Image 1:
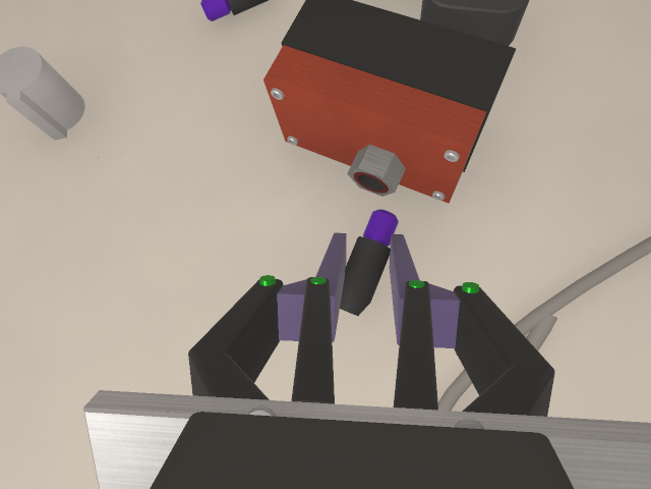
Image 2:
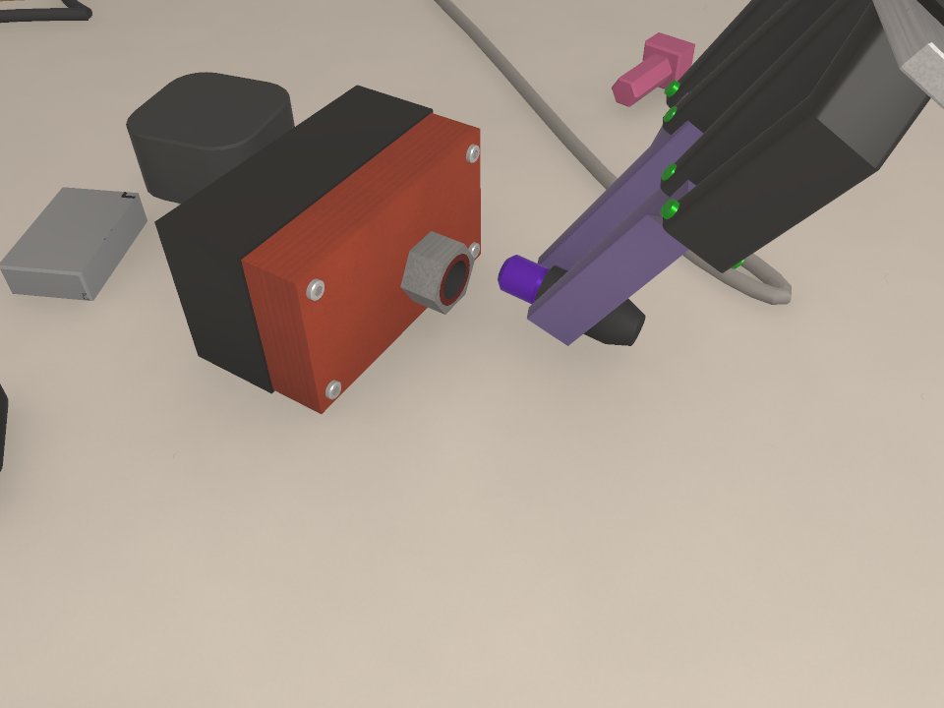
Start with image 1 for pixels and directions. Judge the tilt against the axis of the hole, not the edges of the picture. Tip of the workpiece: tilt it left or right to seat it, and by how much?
Right by 3°
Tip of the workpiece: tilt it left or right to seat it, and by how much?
Right by 3°
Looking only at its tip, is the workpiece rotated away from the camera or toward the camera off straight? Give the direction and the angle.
Toward the camera, 5°
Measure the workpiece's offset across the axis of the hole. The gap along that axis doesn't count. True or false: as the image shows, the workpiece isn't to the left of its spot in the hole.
True
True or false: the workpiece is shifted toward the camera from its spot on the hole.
True
